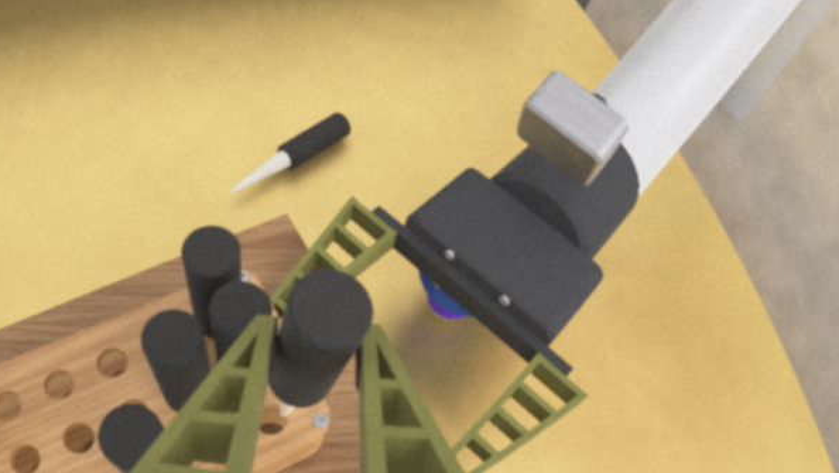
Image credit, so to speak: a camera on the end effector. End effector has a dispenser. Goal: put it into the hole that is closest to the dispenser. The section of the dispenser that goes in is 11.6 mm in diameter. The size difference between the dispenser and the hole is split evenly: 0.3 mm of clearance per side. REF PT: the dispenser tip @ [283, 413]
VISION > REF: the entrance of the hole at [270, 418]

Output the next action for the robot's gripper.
Tilt the dispenser's rear end 4 degrees left, pivoting on its tip. Shift the dispenser 4.4 mm left and 1.2 mm to the near side. Then push it straight in.
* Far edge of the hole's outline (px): [272, 403]
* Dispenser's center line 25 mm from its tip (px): [291, 395]
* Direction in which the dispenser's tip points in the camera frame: [-0.16, 0.51, 0.84]
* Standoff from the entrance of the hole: 5.1 mm
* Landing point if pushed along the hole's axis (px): [283, 417]
